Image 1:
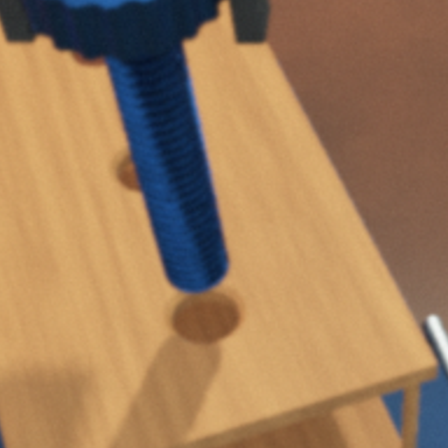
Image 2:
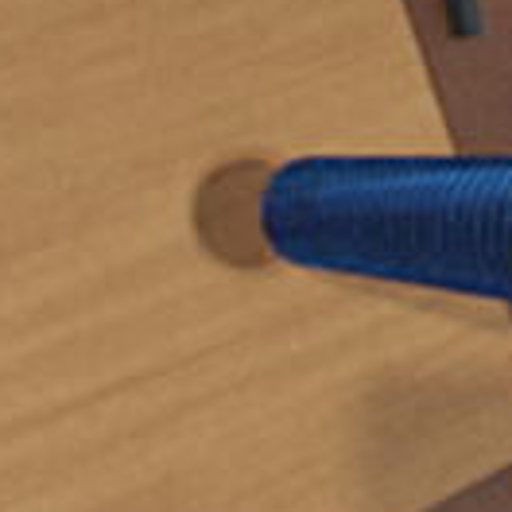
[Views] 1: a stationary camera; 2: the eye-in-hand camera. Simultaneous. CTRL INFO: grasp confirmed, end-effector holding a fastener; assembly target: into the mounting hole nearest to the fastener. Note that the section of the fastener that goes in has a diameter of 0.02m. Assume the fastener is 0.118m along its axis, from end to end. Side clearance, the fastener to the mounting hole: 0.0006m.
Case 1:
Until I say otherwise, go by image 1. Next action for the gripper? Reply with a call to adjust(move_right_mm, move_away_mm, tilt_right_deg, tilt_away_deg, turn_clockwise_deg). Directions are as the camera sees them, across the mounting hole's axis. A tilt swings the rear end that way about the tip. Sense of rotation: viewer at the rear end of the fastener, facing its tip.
adjust(0.7, 2.4, 4, 2, 0)
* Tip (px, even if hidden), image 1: (197, 268)
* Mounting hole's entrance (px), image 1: (205, 312)
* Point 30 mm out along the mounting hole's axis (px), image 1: (196, 246)
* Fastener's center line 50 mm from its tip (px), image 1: (168, 149)
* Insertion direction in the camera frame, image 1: [-0.01, 0.67, 0.74]
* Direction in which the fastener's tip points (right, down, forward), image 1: [0.05, 0.63, 0.78]
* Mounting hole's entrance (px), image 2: (252, 212)
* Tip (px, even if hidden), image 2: (309, 211)
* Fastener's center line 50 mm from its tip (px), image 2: (453, 223)
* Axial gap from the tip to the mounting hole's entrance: 2.3 cm
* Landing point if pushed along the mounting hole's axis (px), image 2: (265, 214)
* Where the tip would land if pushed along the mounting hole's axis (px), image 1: (203, 318)
